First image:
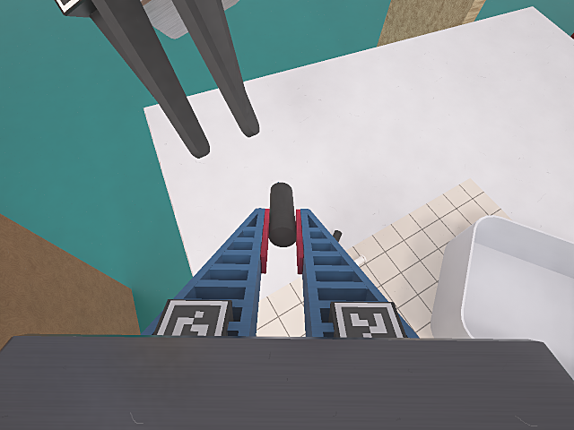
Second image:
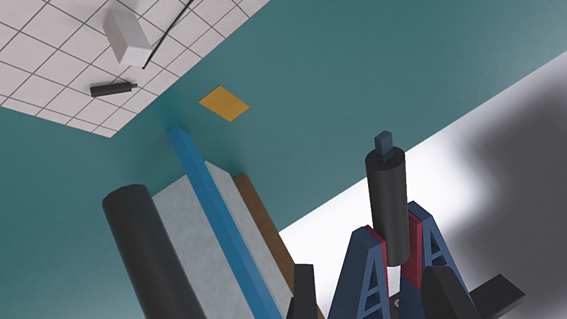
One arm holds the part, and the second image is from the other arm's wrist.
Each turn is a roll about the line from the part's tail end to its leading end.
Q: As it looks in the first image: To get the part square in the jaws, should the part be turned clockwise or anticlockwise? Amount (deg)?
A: 13 degrees anticlockwise
